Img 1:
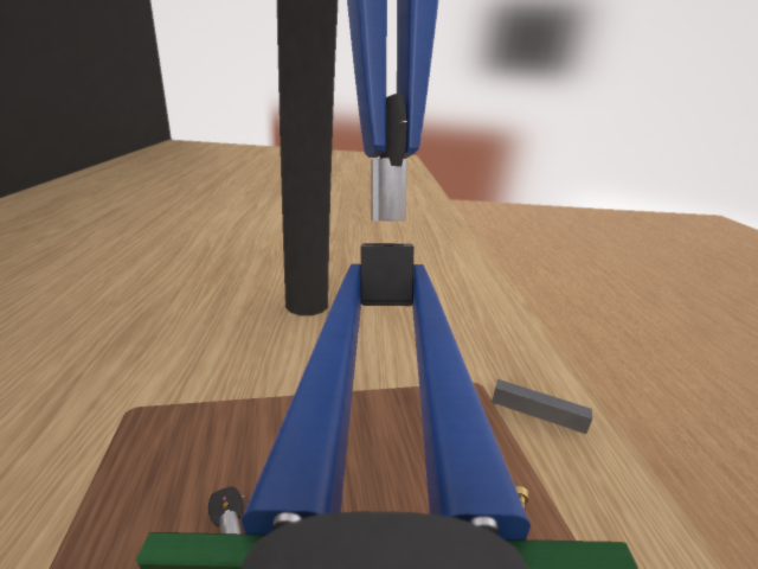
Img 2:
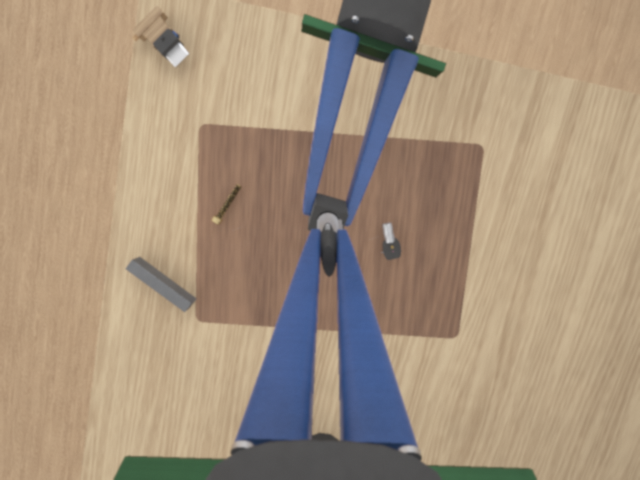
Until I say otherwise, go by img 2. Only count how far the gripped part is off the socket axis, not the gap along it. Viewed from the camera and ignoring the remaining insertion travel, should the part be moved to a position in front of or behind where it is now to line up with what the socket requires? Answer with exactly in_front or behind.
behind

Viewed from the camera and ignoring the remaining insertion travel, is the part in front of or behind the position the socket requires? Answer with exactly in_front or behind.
in_front

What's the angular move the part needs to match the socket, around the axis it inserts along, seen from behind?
19 degrees clockwise
